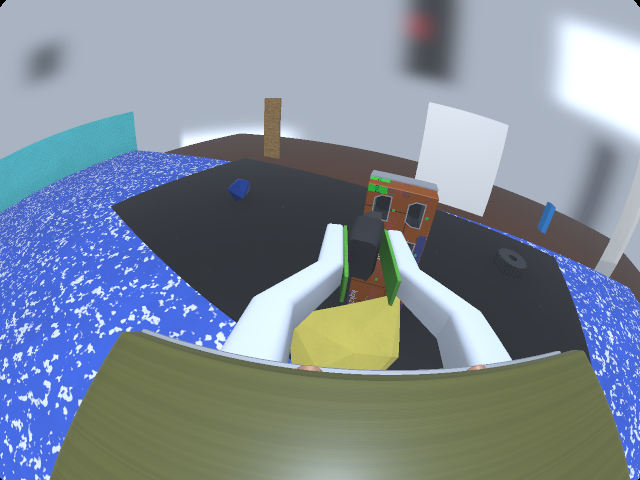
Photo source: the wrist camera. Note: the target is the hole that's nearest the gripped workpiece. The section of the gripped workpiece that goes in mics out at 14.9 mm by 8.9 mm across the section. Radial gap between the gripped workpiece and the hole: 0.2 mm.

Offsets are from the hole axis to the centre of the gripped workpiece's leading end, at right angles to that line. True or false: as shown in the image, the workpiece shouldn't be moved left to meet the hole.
True
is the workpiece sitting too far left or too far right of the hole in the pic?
too far left
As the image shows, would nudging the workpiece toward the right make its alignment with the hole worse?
No
